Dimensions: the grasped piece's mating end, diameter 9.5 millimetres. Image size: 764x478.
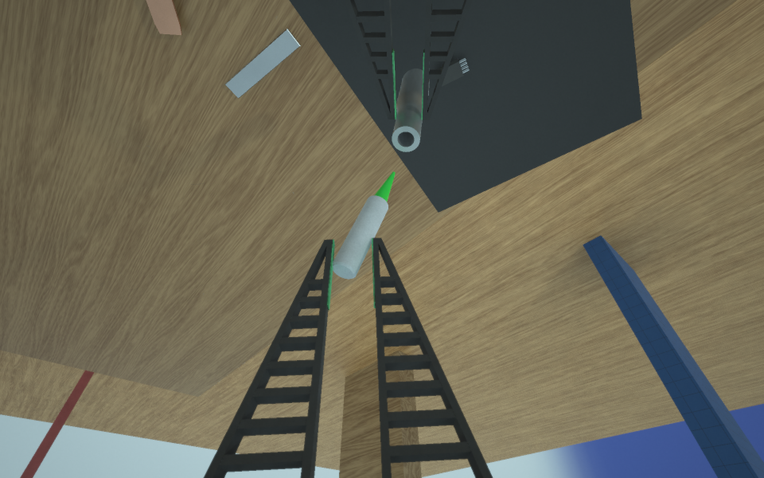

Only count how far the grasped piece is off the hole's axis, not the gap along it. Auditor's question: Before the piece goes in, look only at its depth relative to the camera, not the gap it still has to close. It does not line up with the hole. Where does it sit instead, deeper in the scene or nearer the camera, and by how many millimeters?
Deeper in the scene, 21.3 mm

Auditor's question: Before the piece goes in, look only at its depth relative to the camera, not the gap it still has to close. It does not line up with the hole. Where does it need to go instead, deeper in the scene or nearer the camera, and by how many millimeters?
Nearer the camera, 21.3 mm

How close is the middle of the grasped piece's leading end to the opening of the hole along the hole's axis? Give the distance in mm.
5.7 mm

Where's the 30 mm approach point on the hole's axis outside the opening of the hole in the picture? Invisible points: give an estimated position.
(400, 167)

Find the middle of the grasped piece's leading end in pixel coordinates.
(393, 172)

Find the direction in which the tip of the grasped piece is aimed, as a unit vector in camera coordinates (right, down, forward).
[0.33, -0.72, 0.61]

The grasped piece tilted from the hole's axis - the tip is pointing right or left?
right

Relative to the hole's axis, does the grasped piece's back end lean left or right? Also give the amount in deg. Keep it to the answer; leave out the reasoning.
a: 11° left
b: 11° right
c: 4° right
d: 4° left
a

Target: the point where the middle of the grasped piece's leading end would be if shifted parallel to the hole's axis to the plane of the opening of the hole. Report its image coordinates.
(394, 167)

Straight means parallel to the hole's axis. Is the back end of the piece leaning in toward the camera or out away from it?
away

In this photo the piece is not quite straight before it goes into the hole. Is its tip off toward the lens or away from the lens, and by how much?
Toward the lens, 5°

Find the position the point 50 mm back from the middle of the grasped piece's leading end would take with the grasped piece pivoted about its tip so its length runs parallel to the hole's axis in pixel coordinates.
(383, 226)

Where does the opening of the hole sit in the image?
(405, 139)

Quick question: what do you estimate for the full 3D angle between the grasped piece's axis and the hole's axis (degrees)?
12°
